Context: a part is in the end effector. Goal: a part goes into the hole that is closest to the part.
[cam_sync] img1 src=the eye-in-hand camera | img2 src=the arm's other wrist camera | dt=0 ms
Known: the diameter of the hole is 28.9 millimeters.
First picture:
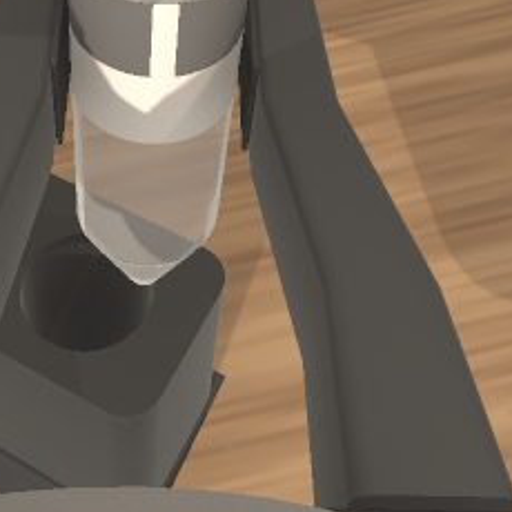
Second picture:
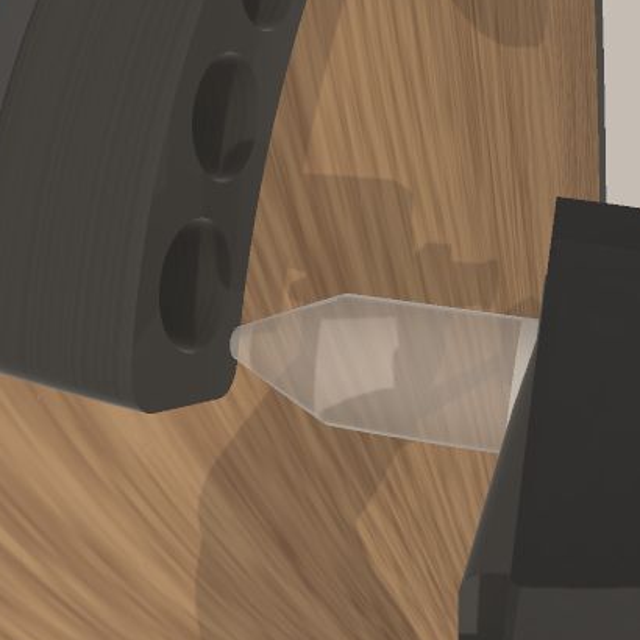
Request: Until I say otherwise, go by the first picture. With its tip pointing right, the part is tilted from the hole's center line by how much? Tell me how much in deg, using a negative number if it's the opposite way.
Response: -1
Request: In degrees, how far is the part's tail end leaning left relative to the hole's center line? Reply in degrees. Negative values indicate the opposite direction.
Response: -1
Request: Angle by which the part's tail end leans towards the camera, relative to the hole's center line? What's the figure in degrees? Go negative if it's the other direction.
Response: 0
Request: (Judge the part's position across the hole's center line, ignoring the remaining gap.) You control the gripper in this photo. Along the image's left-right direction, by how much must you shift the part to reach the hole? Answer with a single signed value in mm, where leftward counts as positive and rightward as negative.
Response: +12 mm
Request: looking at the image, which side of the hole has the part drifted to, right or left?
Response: right
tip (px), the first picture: (144, 270)
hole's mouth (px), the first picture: (86, 289)
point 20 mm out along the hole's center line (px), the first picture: (84, 238)
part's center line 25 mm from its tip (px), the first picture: (147, 202)
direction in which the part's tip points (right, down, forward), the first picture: [-0.05, 0.71, 0.71]
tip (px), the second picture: (237, 342)
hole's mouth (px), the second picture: (197, 285)
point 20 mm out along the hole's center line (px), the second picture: (277, 295)
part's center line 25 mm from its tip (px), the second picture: (341, 359)
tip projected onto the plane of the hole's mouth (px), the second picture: (205, 337)
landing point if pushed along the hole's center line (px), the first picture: (143, 291)
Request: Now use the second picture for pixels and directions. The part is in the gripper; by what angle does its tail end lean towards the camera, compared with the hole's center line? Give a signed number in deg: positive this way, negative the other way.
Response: 0
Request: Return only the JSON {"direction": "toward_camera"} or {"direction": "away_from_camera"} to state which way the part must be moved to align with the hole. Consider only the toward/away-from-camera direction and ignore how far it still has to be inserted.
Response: {"direction": "toward_camera"}
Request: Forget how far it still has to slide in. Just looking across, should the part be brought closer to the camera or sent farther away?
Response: closer
